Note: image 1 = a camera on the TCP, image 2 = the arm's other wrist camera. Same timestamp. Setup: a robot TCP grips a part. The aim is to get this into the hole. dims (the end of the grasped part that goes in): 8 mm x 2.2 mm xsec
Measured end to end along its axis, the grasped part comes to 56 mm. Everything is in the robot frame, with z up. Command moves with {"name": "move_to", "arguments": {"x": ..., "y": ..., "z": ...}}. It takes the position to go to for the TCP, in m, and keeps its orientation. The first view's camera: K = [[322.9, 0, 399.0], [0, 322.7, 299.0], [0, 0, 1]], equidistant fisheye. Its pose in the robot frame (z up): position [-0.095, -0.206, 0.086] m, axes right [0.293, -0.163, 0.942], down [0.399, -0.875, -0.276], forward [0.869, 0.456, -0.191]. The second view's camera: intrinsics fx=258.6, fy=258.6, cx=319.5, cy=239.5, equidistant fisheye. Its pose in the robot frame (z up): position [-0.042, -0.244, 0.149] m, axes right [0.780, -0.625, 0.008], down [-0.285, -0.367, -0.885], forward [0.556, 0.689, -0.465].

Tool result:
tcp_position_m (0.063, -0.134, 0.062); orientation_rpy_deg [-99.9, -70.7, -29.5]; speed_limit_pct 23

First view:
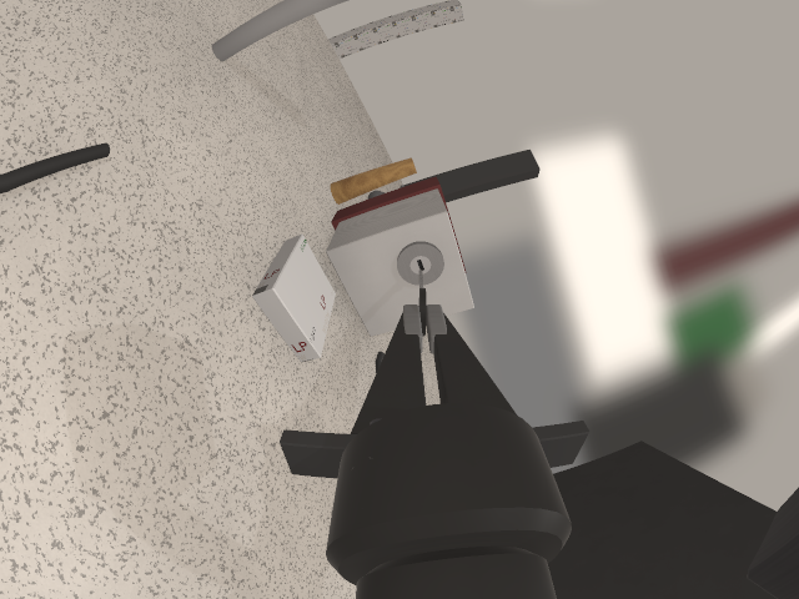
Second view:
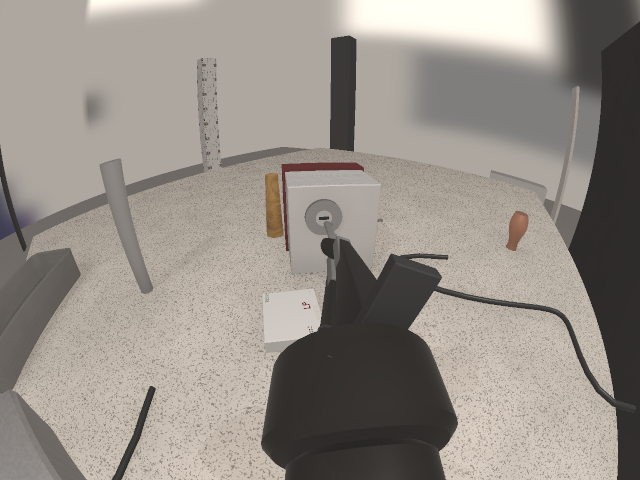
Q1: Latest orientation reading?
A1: [-99.9, -70.7, -29.5]
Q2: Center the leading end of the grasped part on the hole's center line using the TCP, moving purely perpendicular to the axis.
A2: {"name": "move_to", "arguments": {"x": 0.061, "y": -0.133, "z": 0.063}}
